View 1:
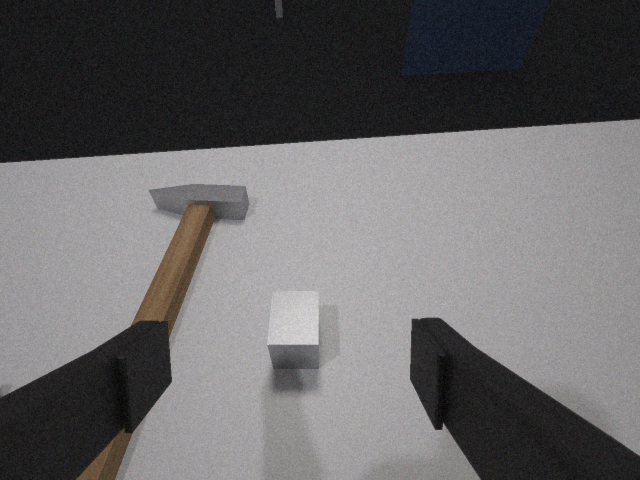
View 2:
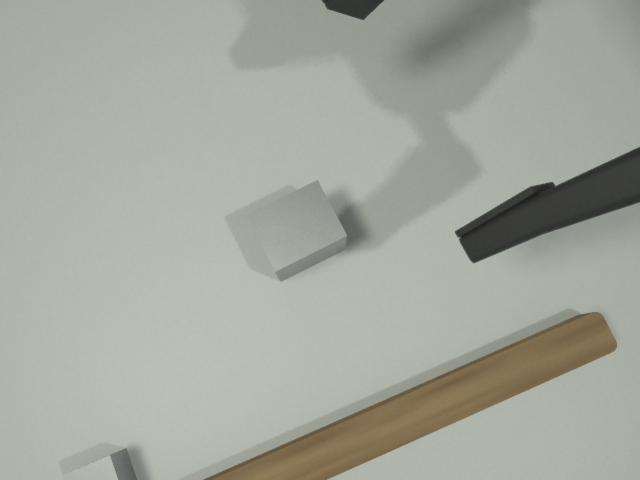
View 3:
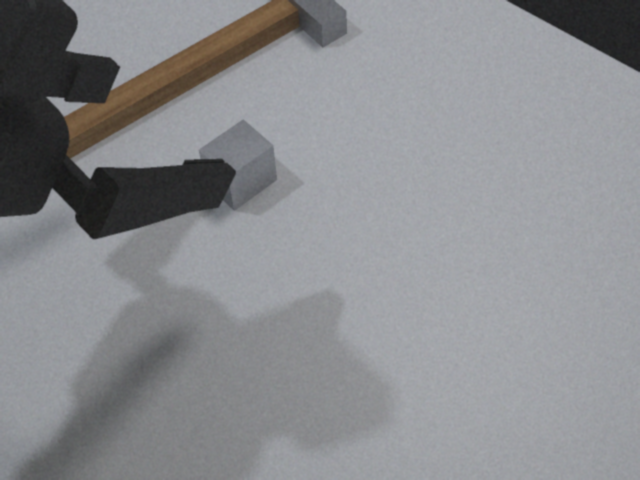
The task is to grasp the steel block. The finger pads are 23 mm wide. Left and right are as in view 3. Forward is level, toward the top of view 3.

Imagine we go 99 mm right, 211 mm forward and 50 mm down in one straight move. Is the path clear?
Yes
